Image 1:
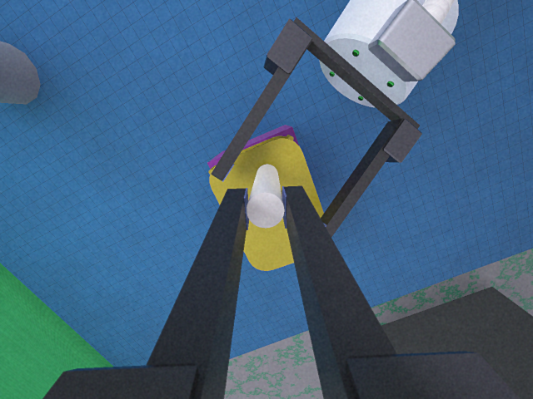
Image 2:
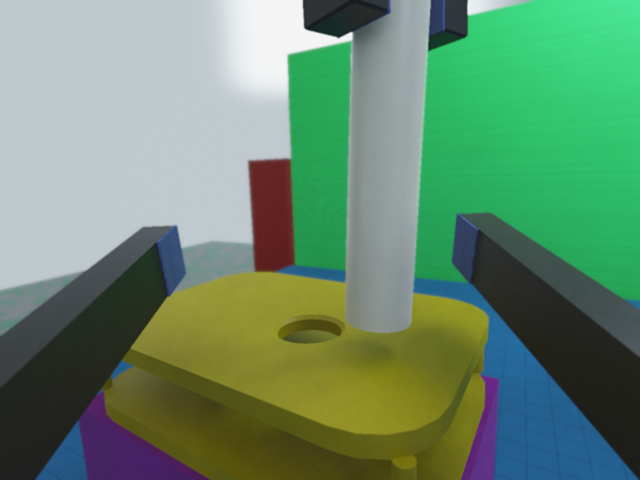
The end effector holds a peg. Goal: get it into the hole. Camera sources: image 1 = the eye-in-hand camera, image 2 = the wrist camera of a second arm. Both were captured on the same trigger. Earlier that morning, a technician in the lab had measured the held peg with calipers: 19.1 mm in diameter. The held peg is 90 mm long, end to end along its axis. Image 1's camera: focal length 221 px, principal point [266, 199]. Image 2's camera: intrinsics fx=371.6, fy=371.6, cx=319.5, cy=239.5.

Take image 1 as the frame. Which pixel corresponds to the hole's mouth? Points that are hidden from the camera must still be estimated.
[274, 198]
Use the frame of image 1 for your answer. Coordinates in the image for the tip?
[267, 174]
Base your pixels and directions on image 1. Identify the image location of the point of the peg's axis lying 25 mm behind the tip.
[266, 181]
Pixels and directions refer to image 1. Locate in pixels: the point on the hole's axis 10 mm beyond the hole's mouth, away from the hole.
[274, 202]
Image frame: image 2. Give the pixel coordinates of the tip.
[377, 318]
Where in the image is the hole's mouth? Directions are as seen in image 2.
[309, 327]
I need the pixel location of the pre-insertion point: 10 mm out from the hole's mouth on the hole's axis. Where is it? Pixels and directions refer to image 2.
[308, 299]
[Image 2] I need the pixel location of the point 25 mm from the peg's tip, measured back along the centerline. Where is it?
[381, 234]
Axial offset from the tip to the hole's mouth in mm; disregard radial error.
9.4 mm
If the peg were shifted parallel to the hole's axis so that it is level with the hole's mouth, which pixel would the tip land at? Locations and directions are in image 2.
[377, 348]
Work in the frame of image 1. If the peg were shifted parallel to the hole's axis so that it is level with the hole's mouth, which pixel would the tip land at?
[267, 172]
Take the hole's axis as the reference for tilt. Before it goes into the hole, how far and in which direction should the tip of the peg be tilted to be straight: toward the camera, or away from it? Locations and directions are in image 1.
2° toward the camera
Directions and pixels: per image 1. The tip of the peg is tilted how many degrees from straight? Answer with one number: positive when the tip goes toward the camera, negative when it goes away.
-2°
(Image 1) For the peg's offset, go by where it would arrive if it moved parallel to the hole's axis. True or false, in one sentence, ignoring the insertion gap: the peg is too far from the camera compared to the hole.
False, it is not too far from the camera.
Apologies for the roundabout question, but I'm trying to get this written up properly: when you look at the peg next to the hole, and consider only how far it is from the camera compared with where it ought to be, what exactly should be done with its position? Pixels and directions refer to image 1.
Move it farther from the camera
